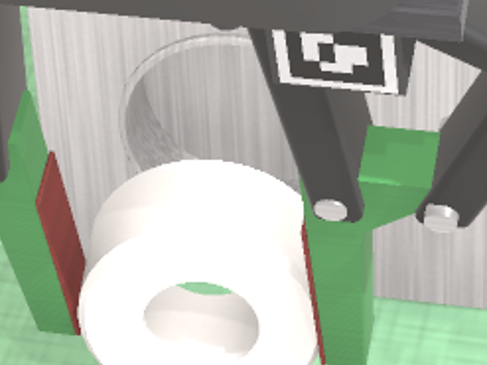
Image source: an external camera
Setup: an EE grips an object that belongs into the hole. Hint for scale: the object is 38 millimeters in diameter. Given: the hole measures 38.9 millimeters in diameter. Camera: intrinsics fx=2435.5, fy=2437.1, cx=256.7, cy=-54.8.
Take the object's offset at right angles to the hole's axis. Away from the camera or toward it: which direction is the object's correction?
Toward the camera.

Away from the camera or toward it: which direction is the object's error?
Away from the camera.

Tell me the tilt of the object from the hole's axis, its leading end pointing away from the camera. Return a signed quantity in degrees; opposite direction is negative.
2.8

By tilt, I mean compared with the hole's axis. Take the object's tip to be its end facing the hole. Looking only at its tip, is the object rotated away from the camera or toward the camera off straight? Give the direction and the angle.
Away from the camera, 2.8°

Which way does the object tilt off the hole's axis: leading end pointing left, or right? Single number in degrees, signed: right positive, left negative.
-7.2

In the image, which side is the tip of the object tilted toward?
Left
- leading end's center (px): (209, 252)
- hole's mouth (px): (240, 139)
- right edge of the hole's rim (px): (353, 176)
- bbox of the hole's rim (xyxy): [125, 44, 356, 229]
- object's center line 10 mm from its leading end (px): (204, 296)
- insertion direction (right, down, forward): [0.20, -0.57, 0.80]
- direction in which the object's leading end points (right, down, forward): [0.07, -0.56, 0.82]
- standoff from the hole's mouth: 2.06 cm
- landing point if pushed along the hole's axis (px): (237, 169)
